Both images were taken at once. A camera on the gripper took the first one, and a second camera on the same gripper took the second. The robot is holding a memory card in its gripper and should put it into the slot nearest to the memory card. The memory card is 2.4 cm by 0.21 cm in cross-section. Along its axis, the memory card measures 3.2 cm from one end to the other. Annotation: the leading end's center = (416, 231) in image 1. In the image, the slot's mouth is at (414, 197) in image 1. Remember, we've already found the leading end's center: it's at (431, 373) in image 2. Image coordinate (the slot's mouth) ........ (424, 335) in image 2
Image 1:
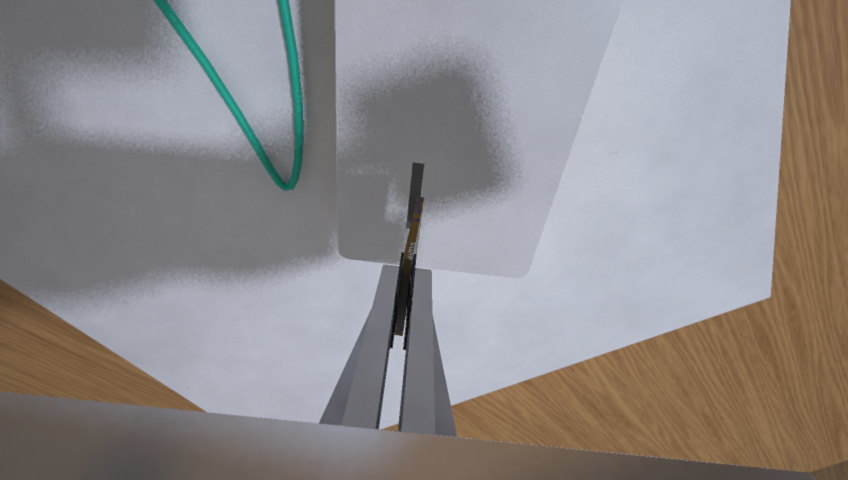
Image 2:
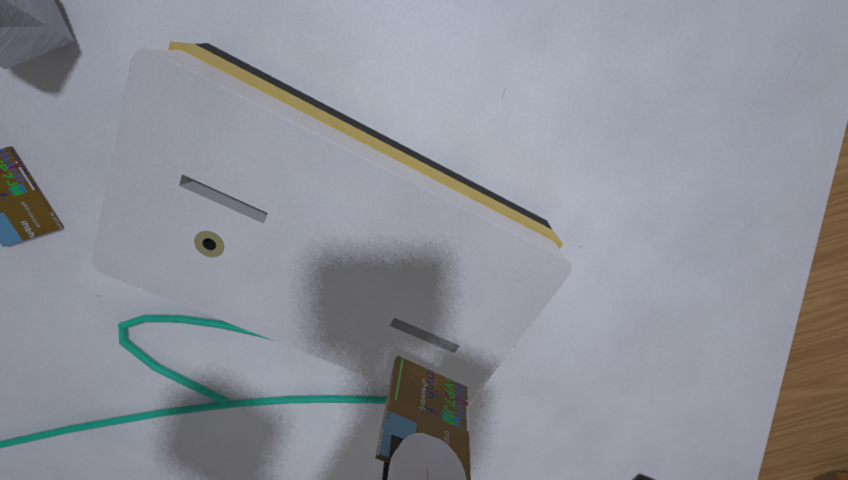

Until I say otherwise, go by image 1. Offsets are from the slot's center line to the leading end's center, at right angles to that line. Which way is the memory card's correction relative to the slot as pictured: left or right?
Left

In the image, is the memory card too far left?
No

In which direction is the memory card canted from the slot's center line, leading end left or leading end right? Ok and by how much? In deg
right, 2.9°

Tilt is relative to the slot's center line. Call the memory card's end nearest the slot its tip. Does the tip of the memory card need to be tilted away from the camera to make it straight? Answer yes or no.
no

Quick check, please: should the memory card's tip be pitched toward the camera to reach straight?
Yes

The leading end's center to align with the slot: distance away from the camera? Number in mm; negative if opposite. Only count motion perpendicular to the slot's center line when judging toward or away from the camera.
-1.2

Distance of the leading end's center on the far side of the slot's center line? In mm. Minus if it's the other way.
1.2
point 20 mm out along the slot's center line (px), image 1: (410, 229)
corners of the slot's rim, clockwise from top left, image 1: (412, 162), (424, 163), (416, 229), (405, 228)
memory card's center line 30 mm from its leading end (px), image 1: (403, 294)
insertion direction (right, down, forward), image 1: [0.04, -0.57, 0.82]
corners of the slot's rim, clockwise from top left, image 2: (394, 317), (459, 345), (454, 353), (389, 325)
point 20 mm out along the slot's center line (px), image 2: (425, 377)
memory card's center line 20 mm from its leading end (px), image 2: (427, 430)
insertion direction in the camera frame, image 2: [0.00, -0.41, 0.91]
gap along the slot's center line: 19.1 mm
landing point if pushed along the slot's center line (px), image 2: (430, 333)
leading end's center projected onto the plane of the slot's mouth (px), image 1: (419, 201)
